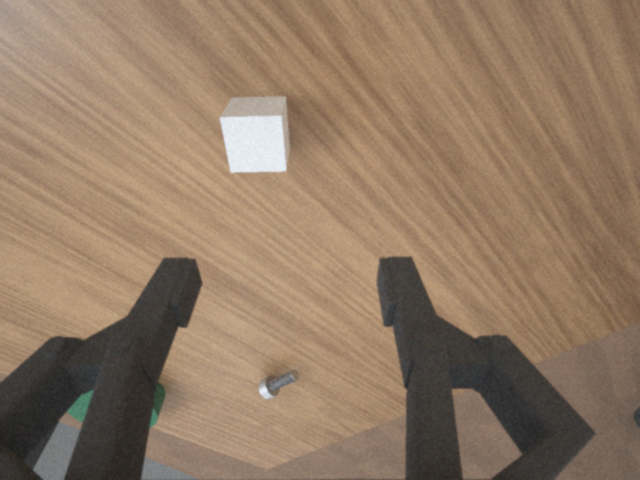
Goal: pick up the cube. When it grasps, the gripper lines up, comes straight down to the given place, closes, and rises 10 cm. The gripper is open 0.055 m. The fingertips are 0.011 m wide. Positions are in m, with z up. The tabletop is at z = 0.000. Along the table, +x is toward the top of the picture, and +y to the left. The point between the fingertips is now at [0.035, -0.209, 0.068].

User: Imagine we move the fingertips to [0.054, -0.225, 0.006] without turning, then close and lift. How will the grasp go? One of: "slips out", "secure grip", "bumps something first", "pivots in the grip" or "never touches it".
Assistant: bumps something first
